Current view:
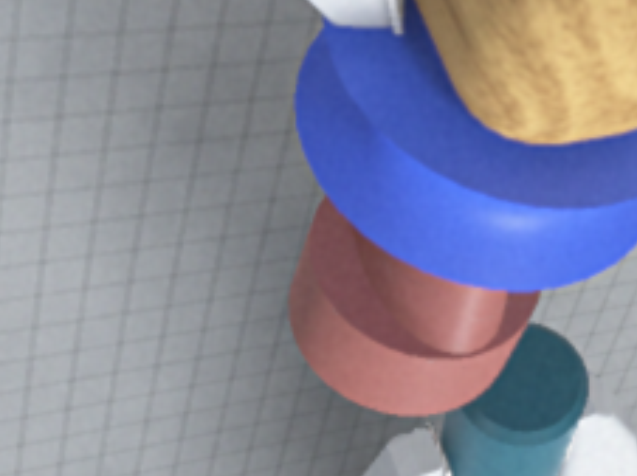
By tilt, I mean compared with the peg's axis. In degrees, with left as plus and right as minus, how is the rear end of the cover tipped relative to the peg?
-8°

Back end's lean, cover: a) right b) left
a

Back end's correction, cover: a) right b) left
b

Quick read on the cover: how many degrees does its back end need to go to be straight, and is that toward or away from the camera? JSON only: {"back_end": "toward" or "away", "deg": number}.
{"back_end": "toward", "deg": 8}

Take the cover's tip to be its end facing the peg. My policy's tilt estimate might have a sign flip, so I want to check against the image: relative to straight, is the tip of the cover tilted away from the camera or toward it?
The tip is tilted toward the camera.

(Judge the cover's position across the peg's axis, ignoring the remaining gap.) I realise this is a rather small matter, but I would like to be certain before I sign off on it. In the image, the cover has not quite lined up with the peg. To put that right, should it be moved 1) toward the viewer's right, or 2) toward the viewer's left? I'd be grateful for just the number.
1

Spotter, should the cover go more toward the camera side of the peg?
No
